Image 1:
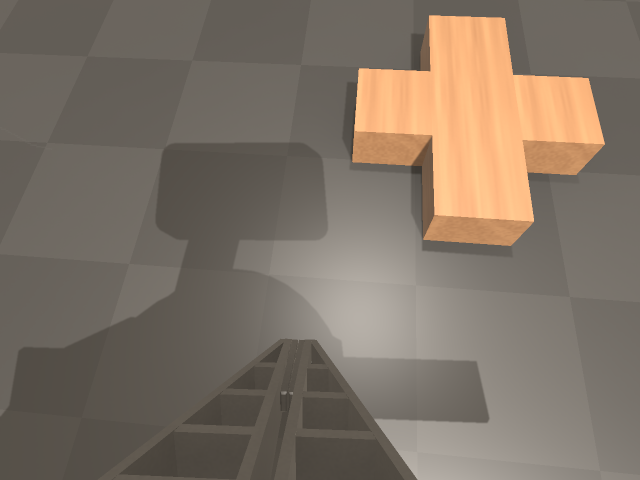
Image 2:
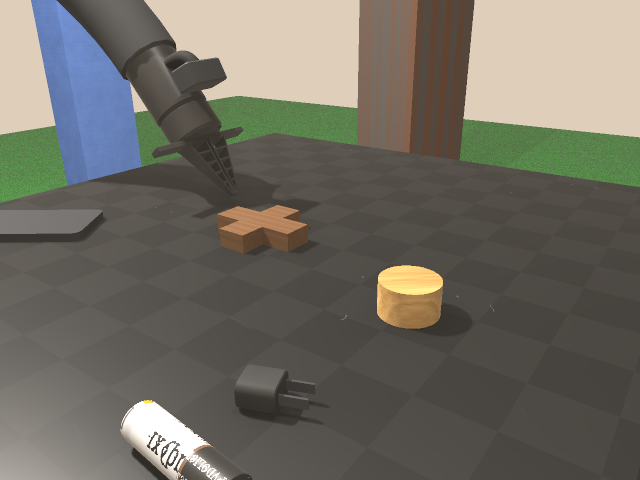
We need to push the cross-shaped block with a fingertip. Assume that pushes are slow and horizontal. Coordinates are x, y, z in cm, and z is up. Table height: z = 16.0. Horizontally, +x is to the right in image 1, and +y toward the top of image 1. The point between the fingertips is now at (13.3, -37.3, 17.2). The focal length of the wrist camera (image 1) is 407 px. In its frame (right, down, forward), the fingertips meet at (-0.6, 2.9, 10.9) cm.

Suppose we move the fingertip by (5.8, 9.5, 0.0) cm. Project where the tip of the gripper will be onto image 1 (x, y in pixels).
(464, 80)

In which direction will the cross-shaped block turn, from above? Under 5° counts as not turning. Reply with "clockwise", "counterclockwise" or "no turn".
clockwise
